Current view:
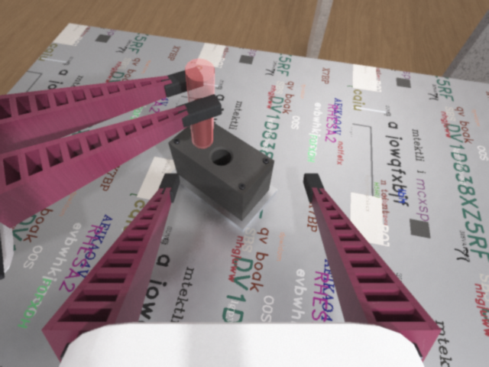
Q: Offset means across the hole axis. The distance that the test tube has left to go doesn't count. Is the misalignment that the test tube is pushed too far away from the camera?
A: No
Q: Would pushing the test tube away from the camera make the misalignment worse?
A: No
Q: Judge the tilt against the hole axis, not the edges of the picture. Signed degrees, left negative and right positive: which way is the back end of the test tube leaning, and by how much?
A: +3°
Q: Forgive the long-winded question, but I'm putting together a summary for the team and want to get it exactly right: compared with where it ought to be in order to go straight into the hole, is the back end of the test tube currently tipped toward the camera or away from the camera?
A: Toward
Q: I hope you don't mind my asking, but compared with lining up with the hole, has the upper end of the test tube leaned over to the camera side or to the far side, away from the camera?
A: Camera side
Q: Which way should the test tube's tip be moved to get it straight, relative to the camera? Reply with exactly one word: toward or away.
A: toward
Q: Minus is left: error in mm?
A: -14 mm
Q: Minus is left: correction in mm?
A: 14 mm
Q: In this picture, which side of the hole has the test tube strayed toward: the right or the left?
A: It has strayed toward the left.
